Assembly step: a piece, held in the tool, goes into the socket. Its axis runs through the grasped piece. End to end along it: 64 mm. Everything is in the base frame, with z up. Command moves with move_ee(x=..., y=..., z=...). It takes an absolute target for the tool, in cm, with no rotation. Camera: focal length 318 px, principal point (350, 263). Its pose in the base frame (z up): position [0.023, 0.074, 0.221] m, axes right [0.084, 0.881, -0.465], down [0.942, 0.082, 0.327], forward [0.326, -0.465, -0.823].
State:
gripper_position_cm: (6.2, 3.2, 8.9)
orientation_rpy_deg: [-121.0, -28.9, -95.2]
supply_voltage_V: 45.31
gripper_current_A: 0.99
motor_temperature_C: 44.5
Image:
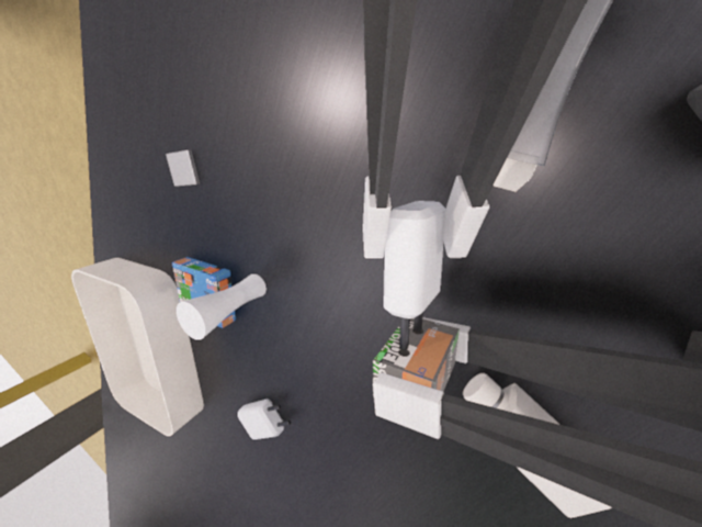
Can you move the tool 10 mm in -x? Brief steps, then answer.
Now at (6.2, 3.2, 8.9)
Move by (-1.0, 0.0, 0.0)
x: 6.2 - 1.0 = 5.2
y: 3.2 + 0.0 = 3.2
z: 8.9 + 0.0 = 8.9
Answer: move_ee(x=5.2, y=3.2, z=8.9)
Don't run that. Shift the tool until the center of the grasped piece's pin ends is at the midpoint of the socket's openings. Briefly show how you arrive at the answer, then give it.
Now at (6.2, 3.2, 8.9)
Move by (0.1, 0.0, 0.0)
x: 6.2 + 0.1 = 6.3
y: 3.2 + 0.0 = 3.2
z: 8.9 + 0.0 = 8.9
Answer: move_ee(x=6.3, y=3.2, z=8.9)
